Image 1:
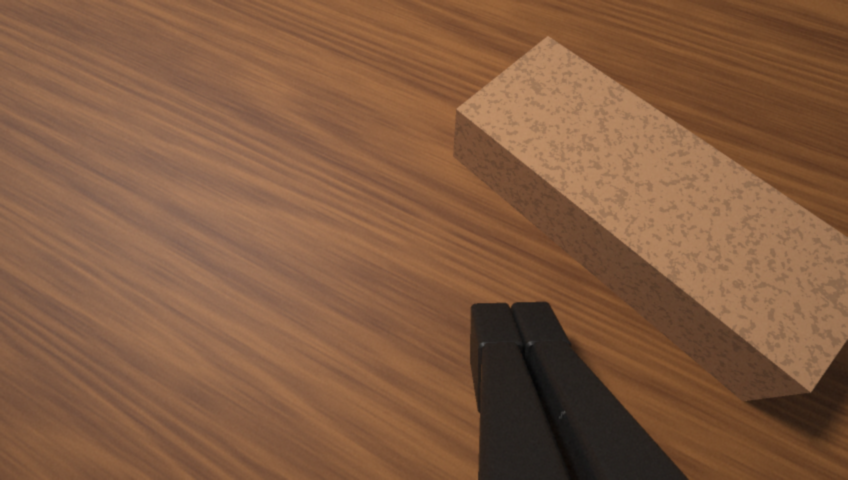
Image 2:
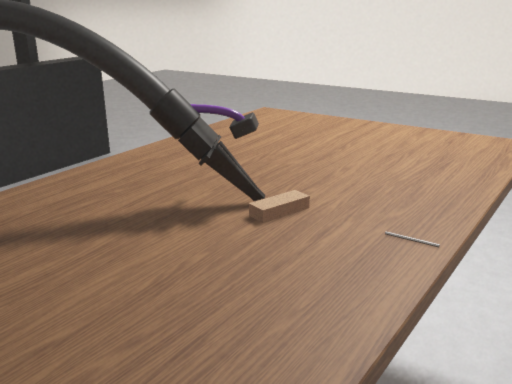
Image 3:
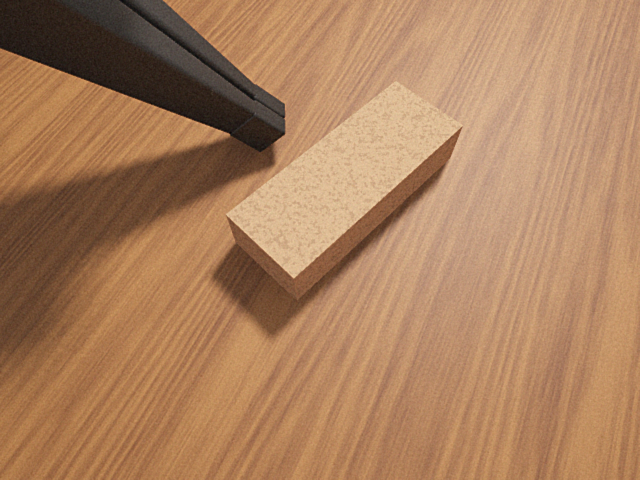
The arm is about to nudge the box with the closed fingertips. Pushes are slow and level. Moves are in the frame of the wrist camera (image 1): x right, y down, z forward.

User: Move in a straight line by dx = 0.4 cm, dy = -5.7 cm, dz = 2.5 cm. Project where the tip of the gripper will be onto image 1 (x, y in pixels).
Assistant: [507, 124]

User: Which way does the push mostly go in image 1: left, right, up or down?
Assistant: up

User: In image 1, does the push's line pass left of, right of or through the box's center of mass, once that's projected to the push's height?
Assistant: Left of it

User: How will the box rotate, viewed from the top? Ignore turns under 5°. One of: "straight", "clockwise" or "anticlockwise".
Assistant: clockwise

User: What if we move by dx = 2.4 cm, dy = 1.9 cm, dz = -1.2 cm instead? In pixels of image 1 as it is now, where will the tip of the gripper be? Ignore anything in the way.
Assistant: [632, 433]

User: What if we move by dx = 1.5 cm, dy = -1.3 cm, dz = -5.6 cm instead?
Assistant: [724, 322]
